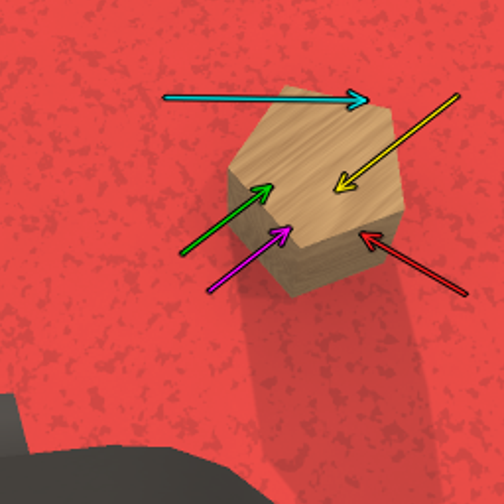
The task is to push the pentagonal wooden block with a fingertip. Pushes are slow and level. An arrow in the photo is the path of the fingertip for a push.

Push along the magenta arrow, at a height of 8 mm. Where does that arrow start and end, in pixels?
From (209, 291) to (288, 228)

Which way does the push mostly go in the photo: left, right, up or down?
right

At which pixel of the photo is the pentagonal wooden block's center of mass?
(316, 193)

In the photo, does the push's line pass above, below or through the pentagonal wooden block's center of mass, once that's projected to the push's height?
Through it

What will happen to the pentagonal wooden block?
It slides along with almost no turn.
